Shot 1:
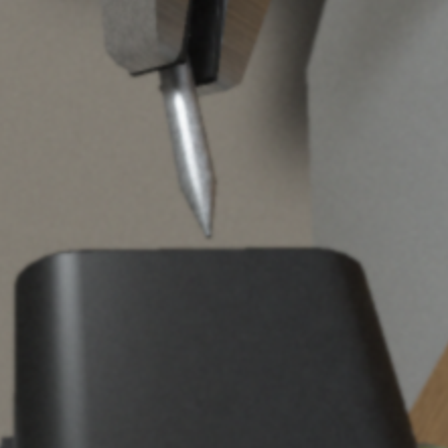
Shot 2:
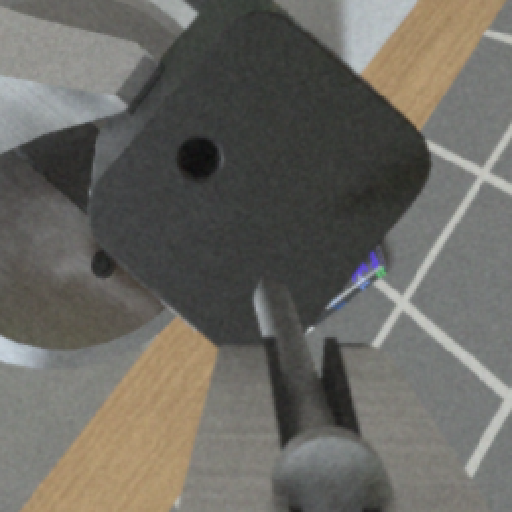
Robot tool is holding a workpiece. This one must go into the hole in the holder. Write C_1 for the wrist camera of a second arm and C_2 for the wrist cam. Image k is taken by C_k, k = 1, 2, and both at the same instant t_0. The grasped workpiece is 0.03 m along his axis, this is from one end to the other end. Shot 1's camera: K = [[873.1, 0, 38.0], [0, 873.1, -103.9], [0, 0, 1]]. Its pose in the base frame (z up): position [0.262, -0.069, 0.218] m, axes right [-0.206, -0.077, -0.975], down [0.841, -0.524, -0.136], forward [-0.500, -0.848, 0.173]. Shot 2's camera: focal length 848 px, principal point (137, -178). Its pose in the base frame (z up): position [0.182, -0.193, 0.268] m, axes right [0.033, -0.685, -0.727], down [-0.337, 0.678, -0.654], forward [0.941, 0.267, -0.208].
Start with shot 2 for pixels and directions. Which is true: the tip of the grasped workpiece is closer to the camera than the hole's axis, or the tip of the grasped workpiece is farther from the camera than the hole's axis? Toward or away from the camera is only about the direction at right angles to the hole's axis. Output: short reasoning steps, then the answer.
Shot 2: tip at (265, 274), hole at (200, 159)
Shot 1: tip at (208, 236), hole at (95, 328)
Let g be the gap along the axis, d the offset away from shot 2's camera, and s the offset to the right in shot 2
s ≈ 3.2 mm
In shot 2 it looks 11.5 mm out along the axis: 0.33 g + 0.94 d - 0.05 s = 11.5
In shot 1 it looks 6.7 mm out along the axis: 0.92 g + 0.19 d - 0.34 s = 6.7
Solving: g = 6.4 mm, d = 10.2 mm
Answer: Farther
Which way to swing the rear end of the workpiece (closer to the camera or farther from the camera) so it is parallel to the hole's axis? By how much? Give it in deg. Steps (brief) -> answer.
If it were straight, the workpiece would be seen about 26° from end-on
It's seen about 25° from end-on
Its rear end leans 26 - 25 = 1° closer to the camera, so its tip points farther from the camera
Answer: Farther, 1°
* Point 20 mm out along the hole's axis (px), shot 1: (82, 125)
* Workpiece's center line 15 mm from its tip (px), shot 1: (180, 95)
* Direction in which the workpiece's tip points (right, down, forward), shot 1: [0.04, 0.64, -0.76]
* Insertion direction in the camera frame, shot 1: [0.02, 0.65, -0.76]
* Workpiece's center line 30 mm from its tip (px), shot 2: (331, 496)
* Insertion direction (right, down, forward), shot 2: [0.00, 0.05, 1.00]
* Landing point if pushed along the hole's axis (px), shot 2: (255, 244)
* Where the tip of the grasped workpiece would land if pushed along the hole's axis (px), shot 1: (221, 311)
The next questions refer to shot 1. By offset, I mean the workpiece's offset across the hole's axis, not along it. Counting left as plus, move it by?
10.5 mm
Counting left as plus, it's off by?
-10.5 mm
